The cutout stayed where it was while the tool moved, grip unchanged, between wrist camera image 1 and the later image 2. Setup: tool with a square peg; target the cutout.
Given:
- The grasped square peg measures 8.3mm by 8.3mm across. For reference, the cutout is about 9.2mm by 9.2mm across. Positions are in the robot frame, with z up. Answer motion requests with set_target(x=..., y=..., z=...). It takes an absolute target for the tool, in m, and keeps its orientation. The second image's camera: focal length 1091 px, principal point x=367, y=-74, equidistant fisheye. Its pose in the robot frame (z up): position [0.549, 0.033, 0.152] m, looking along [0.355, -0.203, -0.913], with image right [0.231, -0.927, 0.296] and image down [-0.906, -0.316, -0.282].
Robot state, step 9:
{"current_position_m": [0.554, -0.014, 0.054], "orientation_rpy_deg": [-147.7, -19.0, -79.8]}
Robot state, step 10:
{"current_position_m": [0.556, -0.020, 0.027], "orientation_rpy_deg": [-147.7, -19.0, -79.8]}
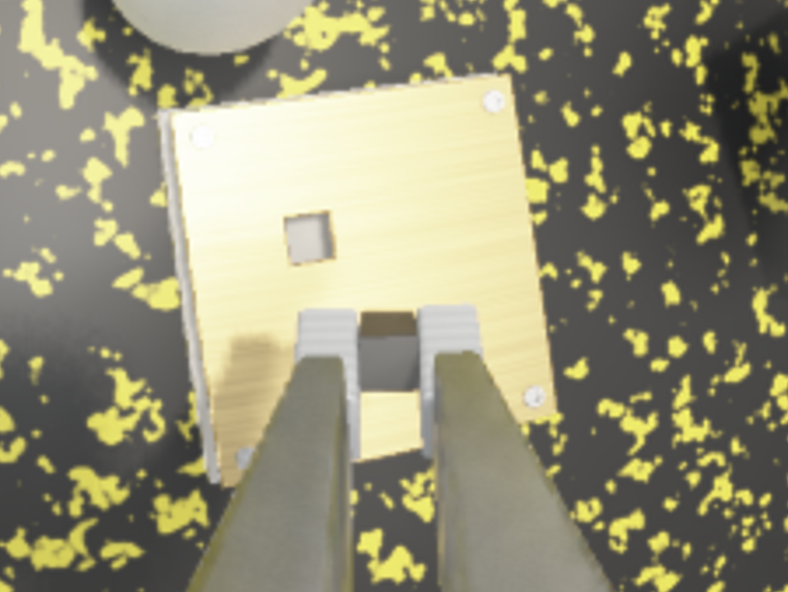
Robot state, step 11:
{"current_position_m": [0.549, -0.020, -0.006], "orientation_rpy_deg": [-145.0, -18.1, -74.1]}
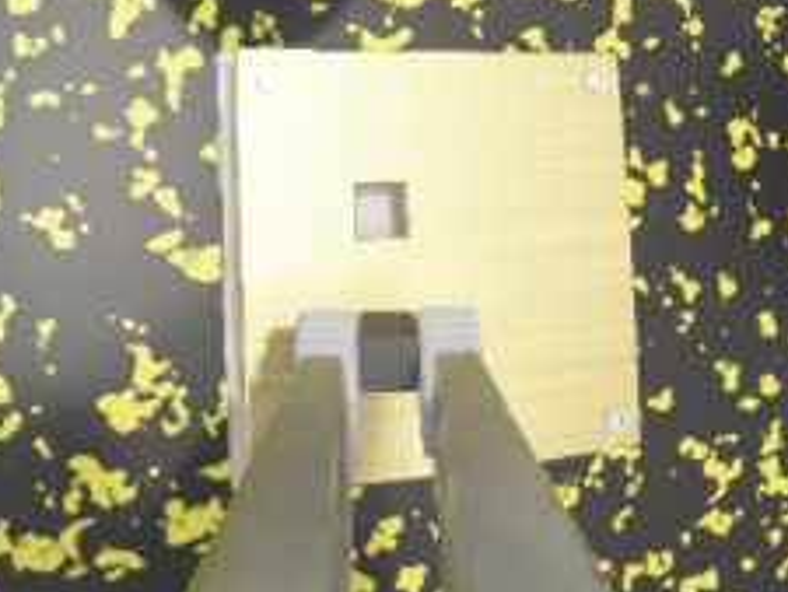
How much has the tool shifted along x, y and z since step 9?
[-0.005, -0.006, -0.060]

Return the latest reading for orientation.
[-145.0, -18.1, -74.1]

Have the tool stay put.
set_target(x=0.549, y=-0.020, z=-0.006)
